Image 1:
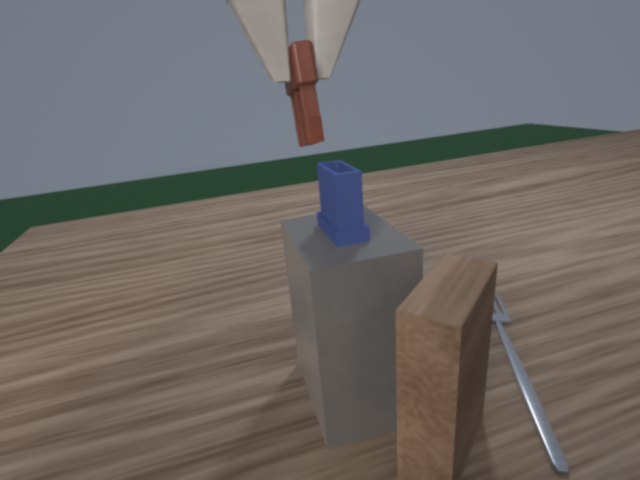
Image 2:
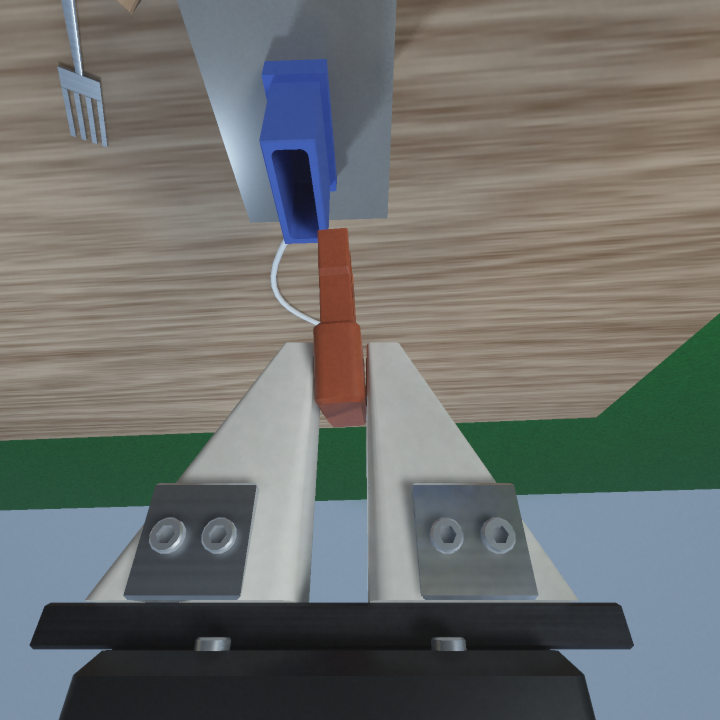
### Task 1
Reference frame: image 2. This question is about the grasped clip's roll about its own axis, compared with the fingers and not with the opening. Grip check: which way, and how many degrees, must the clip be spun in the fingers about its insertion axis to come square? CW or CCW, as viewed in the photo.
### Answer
CW 3°
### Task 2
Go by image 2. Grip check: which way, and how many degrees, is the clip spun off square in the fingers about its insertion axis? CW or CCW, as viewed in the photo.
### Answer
CCW 3°
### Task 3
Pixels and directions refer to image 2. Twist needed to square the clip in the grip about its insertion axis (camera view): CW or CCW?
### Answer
CW
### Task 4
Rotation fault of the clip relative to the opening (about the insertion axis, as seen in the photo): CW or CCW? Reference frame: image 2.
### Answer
CCW
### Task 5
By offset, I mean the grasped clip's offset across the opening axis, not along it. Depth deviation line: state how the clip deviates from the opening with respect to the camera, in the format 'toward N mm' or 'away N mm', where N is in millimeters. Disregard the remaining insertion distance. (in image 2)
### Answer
away 8.7 mm
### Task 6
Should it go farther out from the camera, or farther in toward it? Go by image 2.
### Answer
Farther in toward the camera, 8.7 mm.
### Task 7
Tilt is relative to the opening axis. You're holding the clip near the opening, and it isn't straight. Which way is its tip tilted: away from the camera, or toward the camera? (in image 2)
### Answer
toward
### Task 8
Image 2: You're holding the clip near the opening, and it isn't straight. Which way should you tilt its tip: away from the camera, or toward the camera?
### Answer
away
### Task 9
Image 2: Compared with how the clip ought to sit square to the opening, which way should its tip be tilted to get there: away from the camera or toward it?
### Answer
Away from the camera
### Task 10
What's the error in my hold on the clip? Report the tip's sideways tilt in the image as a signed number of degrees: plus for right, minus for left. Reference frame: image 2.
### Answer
-4°
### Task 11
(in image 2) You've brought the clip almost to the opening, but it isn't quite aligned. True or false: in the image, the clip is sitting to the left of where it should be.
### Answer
False
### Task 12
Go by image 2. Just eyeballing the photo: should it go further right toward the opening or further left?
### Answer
It should go further left.
